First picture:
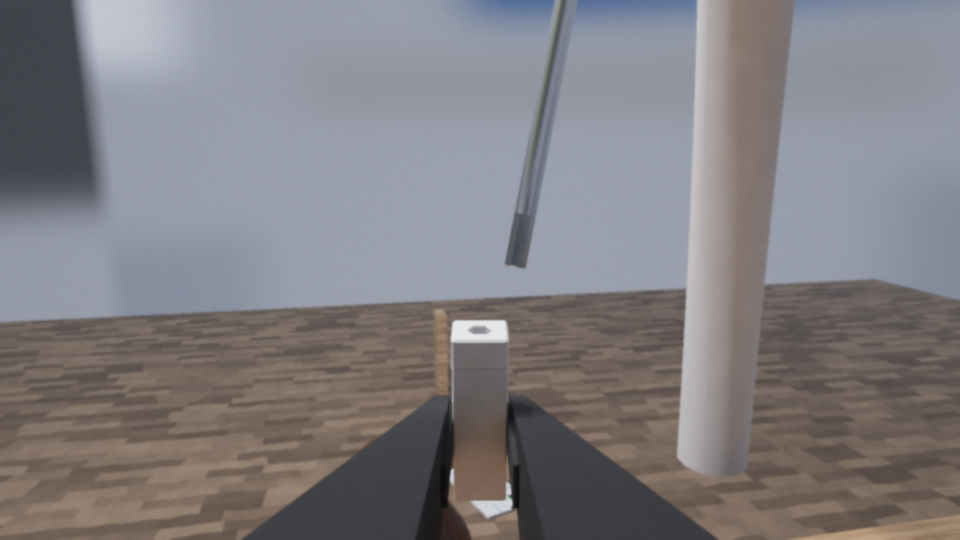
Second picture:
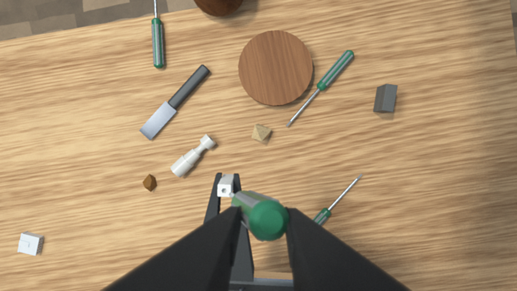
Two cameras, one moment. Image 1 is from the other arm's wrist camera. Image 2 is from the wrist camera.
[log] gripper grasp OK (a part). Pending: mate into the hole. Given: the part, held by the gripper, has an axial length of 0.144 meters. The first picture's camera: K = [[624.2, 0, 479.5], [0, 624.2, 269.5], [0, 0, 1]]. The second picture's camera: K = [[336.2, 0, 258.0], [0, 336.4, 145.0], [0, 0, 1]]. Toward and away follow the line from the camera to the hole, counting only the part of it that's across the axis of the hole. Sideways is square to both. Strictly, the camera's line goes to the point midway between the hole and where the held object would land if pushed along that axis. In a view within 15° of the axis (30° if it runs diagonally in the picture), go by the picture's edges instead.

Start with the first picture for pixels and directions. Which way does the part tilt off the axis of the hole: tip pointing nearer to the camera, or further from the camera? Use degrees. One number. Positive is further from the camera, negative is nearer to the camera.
-14.6

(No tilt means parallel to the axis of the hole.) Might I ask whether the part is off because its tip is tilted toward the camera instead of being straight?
Yes

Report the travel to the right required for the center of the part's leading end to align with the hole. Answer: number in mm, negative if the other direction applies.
-7

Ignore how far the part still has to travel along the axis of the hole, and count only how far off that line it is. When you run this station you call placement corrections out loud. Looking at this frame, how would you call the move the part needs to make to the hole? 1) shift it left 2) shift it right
1

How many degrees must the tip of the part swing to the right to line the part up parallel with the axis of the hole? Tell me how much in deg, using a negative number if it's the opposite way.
10.3

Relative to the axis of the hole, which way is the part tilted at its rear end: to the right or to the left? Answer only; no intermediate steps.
Right

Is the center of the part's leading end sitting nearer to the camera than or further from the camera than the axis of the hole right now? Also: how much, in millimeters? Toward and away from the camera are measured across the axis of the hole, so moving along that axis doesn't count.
1 mm further
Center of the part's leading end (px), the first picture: (515, 267)
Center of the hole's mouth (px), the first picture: (480, 329)
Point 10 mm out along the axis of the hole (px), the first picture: (480, 280)
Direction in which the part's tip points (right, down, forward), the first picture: [-0.19, 0.98, 0.05]
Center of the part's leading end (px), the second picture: (230, 194)
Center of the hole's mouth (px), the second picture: (224, 190)
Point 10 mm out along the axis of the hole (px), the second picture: (222, 194)
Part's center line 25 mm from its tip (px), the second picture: (234, 197)
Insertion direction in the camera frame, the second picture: [0.02, -0.16, 0.99]
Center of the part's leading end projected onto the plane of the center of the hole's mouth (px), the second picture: (232, 189)
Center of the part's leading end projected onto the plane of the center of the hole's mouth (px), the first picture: (513, 327)

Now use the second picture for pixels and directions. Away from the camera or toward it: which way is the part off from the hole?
toward

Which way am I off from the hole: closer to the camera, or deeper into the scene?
Closer to the camera.

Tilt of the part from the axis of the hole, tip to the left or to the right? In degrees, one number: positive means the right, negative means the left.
-5.8

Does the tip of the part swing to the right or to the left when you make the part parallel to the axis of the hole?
Right
